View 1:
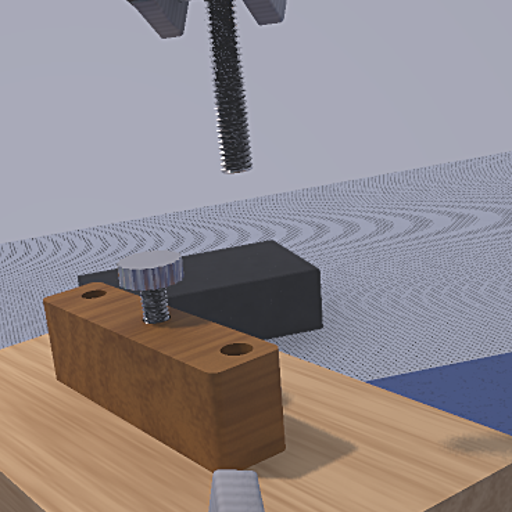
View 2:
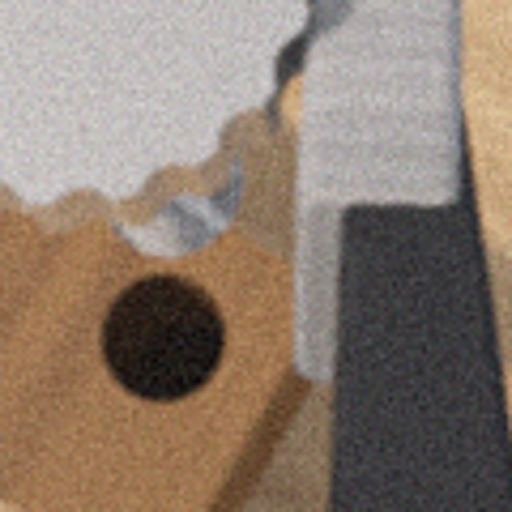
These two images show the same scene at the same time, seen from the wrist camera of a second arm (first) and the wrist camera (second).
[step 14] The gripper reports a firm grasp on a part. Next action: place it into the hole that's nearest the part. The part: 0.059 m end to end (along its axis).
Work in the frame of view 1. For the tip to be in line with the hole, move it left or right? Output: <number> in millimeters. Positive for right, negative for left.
-5.1
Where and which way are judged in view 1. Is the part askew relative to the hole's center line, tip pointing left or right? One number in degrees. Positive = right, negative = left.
0.9
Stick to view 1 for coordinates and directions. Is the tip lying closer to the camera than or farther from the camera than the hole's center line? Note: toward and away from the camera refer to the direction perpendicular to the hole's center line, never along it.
farther
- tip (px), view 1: (237, 170)
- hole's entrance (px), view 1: (236, 349)
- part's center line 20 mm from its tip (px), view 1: (230, 104)
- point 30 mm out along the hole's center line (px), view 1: (228, 262)
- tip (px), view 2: (172, 184)
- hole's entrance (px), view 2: (163, 337)
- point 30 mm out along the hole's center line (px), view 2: (137, 287)
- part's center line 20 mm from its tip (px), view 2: (144, 122)
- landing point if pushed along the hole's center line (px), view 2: (214, 305)
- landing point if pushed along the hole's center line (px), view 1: (252, 346)
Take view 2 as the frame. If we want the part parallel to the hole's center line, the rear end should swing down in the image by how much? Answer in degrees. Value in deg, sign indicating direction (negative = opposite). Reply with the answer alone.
0.8
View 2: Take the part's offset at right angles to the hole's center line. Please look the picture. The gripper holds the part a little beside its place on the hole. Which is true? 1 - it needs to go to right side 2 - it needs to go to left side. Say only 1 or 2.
2
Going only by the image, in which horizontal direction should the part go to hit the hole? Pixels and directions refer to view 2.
Leftward
